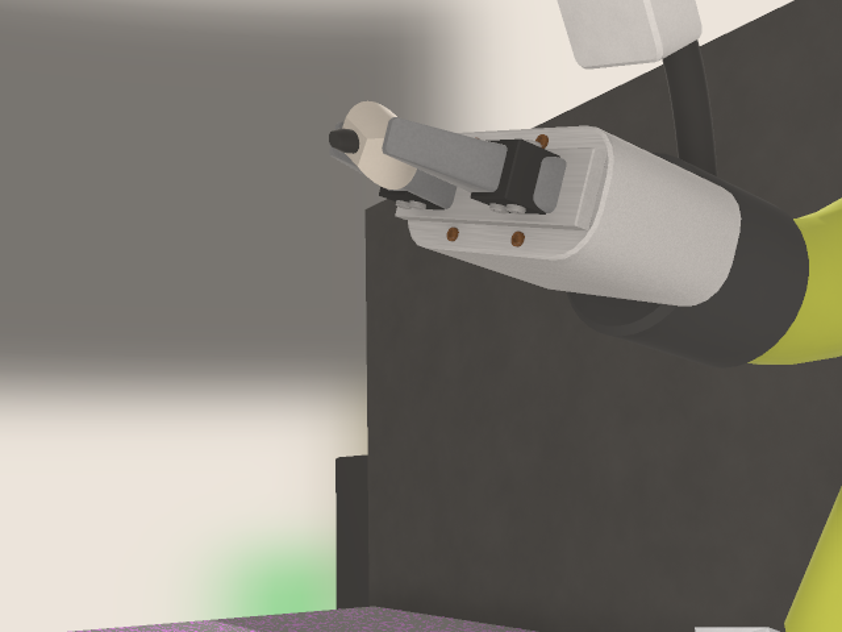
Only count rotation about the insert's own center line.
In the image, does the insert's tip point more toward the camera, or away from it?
toward
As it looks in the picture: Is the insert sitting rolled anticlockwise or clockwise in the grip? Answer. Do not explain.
clockwise
